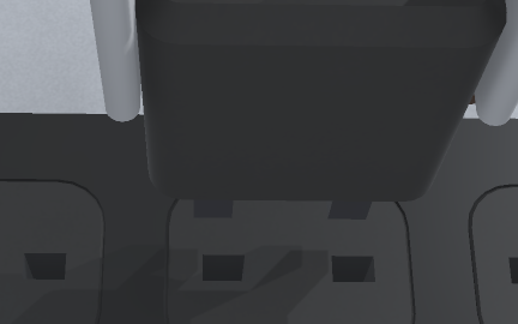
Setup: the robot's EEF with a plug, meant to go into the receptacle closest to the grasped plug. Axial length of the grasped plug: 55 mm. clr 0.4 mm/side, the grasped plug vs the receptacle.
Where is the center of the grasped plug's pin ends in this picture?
[279, 209]
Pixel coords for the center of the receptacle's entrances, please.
[288, 268]
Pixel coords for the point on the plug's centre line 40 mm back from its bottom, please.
[307, 48]
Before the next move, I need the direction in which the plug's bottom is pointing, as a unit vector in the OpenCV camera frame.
[-0.02, 0.35, 0.94]
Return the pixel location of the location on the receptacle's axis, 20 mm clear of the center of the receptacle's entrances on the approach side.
[301, 209]
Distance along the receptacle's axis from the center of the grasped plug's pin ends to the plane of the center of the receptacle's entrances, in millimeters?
6.9 mm
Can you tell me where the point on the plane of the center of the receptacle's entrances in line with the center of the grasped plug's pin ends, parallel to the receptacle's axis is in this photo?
[275, 229]
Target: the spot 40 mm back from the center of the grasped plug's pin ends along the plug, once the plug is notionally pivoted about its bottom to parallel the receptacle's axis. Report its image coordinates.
[307, 48]
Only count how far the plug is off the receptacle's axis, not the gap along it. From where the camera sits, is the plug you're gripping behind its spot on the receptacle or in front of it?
Behind
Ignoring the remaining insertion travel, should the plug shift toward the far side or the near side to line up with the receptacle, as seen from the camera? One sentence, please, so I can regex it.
It should shift toward the near side.
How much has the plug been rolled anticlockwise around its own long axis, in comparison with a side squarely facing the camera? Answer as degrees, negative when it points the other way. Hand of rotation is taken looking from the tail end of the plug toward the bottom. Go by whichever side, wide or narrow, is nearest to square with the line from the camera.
10
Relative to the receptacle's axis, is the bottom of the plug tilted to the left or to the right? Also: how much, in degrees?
0°
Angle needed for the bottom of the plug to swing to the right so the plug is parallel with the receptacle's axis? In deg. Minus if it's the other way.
0
